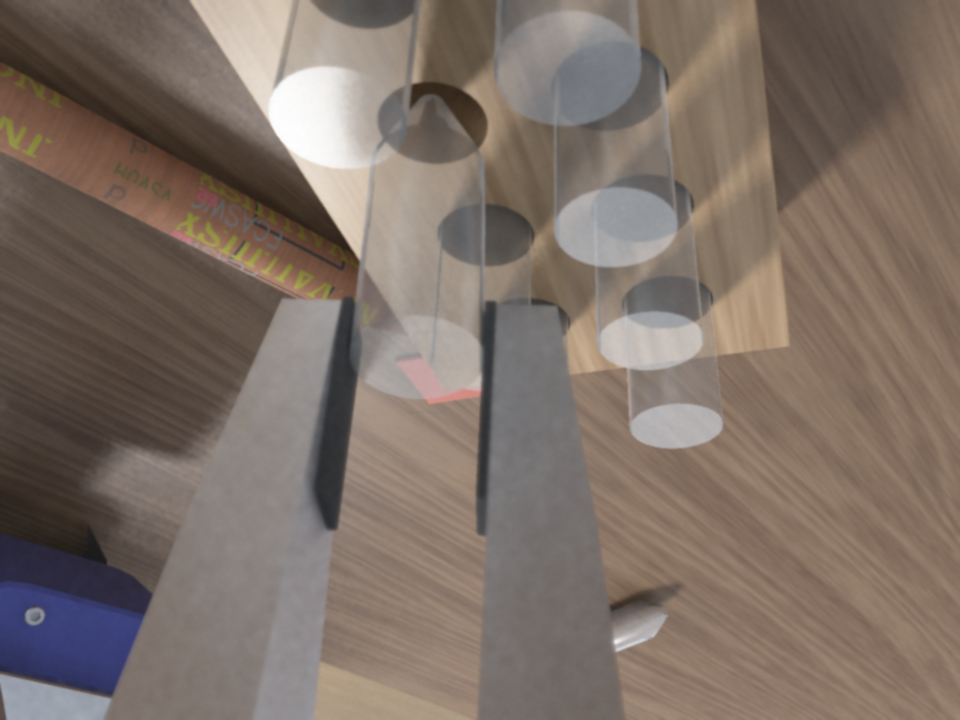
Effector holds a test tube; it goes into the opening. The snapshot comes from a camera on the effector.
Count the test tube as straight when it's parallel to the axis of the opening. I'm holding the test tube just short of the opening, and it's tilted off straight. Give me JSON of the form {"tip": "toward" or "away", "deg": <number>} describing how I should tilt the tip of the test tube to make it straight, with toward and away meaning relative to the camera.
{"tip": "toward", "deg": 6}
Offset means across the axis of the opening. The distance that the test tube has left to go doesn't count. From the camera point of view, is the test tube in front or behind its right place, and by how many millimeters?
In front, 4 mm
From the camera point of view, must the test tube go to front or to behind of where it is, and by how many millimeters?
To behind, 4 mm
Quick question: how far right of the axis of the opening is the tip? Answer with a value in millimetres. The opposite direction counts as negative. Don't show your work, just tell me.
-1
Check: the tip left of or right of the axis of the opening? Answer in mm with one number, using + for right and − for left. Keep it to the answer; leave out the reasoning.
-1
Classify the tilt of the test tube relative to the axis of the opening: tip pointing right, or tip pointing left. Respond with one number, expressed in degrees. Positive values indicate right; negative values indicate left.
-2
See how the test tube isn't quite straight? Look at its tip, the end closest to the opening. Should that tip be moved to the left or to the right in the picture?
Right
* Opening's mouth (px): (432, 124)
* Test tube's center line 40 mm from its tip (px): (420, 309)
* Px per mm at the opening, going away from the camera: 4.9
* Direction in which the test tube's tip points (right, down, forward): [0.00, -0.78, 0.62]
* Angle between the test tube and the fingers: 4°
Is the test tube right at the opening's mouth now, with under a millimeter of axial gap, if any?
Yes
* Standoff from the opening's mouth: 0 mm
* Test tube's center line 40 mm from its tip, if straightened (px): (409, 328)
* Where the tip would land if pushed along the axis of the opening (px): (431, 103)
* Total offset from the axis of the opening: 4 mm
